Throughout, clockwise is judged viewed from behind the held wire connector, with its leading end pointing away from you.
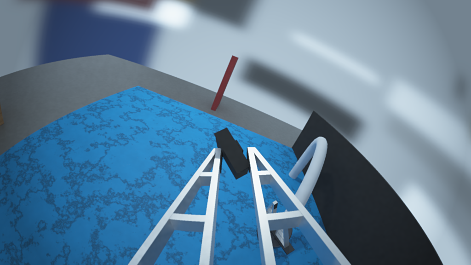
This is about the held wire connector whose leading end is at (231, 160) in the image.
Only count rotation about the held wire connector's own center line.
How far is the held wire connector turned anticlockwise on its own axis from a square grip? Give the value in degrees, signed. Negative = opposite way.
28
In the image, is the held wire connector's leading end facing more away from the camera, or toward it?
Away
